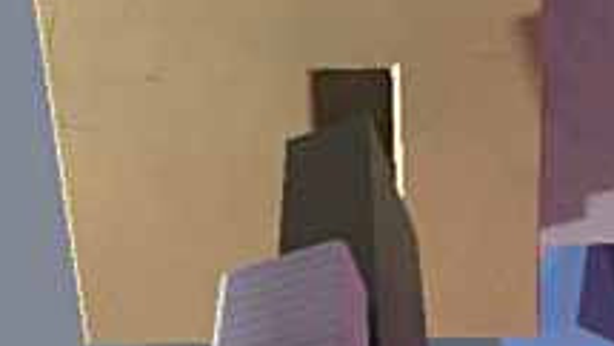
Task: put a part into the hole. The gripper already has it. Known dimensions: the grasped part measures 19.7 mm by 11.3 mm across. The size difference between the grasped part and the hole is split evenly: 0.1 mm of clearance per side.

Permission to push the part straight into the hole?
No. Turn the part 17 deg clockwise, as seen from its tail end. Then slide it straight in.
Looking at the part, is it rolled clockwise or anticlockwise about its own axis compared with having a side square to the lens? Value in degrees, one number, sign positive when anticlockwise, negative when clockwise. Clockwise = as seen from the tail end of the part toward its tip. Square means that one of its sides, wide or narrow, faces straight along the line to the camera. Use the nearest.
19
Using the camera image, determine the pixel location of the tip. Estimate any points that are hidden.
(352, 189)
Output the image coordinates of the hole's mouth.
(354, 134)
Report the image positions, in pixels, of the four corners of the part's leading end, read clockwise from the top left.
(286, 139), (368, 113), (417, 237), (337, 261)
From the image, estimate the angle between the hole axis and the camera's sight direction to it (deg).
28
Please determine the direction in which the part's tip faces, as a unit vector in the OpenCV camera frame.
[0.02, -0.42, 0.91]
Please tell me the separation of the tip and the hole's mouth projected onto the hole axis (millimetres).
15.4
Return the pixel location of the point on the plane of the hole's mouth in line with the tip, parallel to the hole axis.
(354, 134)
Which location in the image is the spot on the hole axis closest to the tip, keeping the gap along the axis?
(353, 189)
